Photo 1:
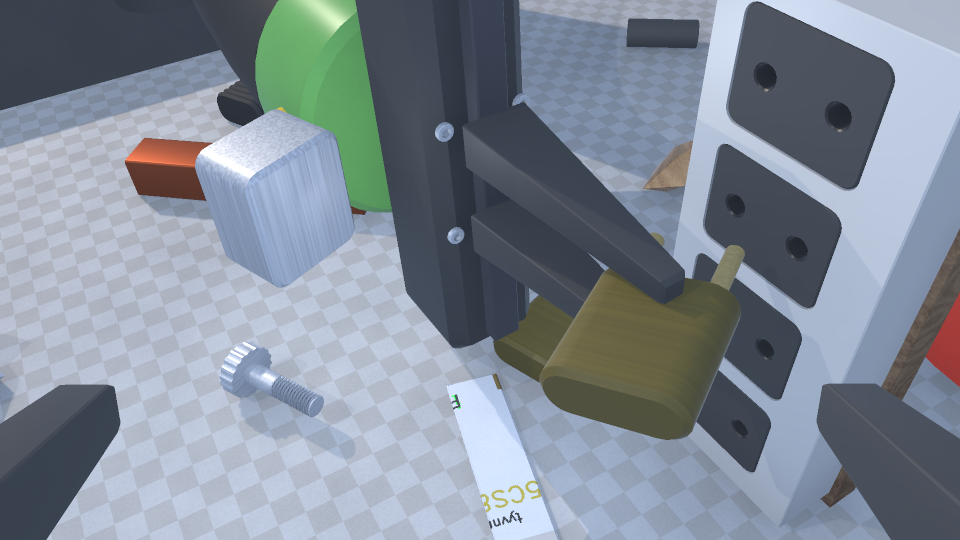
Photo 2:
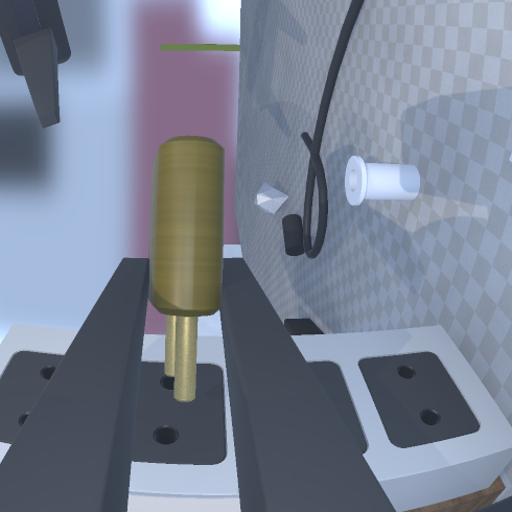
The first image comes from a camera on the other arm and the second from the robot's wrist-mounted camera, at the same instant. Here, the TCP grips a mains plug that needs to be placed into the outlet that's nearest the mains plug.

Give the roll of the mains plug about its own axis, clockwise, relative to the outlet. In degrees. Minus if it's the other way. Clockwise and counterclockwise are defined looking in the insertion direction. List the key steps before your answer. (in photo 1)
Across its tip, its midline runs from [648, 237] to [745, 252]
Matched to the outlet, that would run from [648, 230] to [744, 259]
So it's rolled about 10° counterclockwise
Answer: -10

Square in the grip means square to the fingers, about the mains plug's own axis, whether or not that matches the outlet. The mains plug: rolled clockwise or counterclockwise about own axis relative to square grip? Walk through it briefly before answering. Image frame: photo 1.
Across its tip, its midline runs from [648, 237] to [745, 252]
Square in the fingers, that would run from [648, 232] to [744, 257]
So it's rolled about 8° counterclockwise
Answer: counterclockwise

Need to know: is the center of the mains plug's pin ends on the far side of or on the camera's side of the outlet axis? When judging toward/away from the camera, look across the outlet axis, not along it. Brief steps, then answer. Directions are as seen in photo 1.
Photo 1: tip at [695, 244], outlet at [764, 226]
Photo 2: tip at [178, 386], outlet at [168, 407]
Let g be the gap along the axis, d the offset away from photo 1's camera, and s the offset downward in photo 1
s ≈ -3.6 mm
In photo 1 it looks 15.6 mm out along the axis: 0.76 g + 0.65 d + 0.01 s = 15.6
In photo 2 it looks 4.7 mm out along the axis: 0.66 g - 0.5 d + 0.56 s = 4.7
Solving: g = 15.1 mm, d = 6.4 mm
Answer: far side

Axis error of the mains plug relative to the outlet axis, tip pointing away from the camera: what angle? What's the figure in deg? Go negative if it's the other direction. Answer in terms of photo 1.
18

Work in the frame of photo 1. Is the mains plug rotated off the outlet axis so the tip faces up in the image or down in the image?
up

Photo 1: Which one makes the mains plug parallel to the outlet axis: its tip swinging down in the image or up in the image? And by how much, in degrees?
down, 23°

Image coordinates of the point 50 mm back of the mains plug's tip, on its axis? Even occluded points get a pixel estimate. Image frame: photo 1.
[615, 397]

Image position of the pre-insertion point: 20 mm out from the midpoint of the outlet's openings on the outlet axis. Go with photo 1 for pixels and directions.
[701, 259]

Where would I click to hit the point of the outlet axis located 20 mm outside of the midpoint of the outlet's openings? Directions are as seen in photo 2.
[166, 350]

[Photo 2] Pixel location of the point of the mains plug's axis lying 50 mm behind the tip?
[184, 166]

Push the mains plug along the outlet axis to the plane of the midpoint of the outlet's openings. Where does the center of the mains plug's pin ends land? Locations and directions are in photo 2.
[179, 426]

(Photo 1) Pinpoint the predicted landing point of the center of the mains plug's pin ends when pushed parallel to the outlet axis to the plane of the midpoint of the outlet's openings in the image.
[741, 221]
